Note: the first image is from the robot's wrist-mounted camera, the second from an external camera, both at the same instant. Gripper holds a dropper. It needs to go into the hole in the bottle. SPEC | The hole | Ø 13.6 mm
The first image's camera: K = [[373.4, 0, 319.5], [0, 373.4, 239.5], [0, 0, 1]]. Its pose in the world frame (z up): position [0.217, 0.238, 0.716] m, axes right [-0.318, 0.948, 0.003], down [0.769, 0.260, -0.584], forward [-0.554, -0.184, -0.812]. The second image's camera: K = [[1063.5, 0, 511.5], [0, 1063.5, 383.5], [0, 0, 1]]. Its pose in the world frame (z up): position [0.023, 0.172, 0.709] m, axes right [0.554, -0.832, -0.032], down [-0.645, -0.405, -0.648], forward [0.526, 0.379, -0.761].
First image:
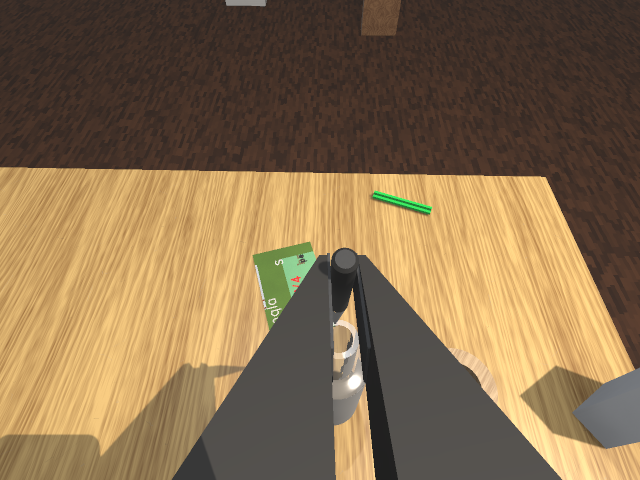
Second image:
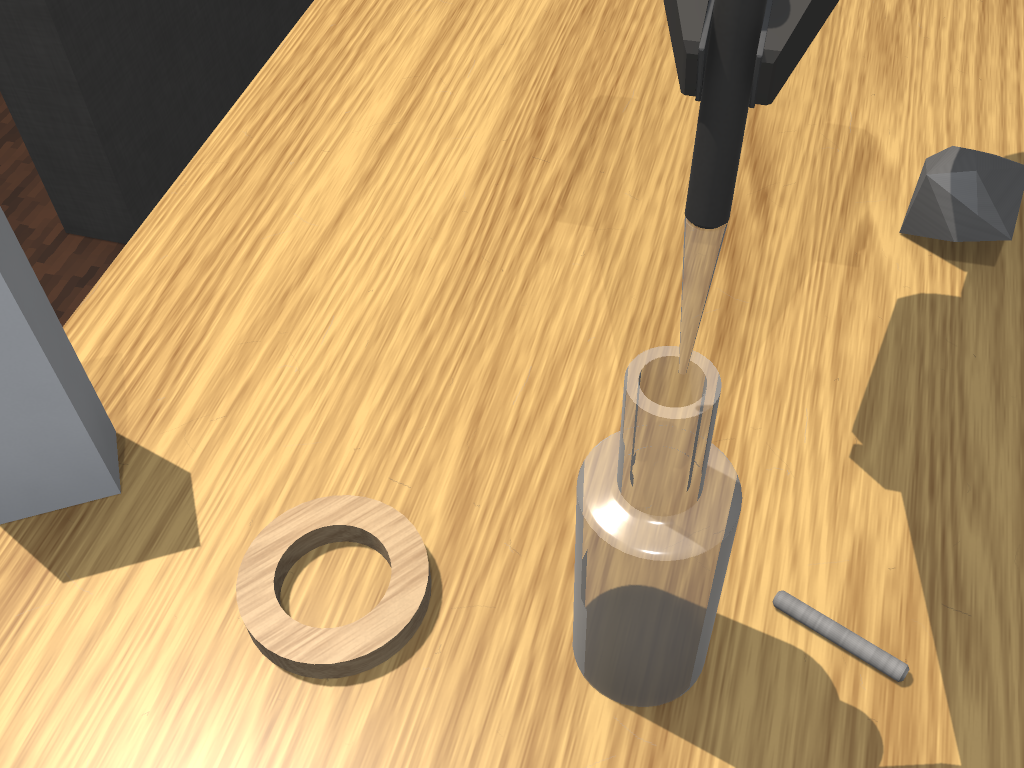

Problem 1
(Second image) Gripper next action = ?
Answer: Tilt the dropper's top 11 deg nearer to the camera, pivoting on its tip. Shift the dropper 5 mm further from the camera. Then guide it straight in.
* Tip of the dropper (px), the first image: (335,322)
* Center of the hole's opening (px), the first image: (338,338)
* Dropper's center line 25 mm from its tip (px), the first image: (337,308)
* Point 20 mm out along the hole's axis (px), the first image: (340,321)
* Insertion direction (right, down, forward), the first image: [0.00, 0.58, 0.81]
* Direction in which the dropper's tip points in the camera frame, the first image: [0.00, 0.42, 0.91]
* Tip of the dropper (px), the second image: (682,372)
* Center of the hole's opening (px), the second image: (672,381)
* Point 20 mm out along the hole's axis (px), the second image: (681,311)
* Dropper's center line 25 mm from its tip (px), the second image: (699,260)
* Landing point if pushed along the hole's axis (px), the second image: (678,400)
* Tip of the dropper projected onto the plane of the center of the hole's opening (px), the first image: (334,329)
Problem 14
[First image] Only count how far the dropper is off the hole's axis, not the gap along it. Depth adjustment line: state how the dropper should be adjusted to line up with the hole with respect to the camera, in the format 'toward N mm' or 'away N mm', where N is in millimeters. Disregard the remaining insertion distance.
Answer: toward 4 mm
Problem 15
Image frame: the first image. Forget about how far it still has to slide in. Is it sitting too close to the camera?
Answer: No
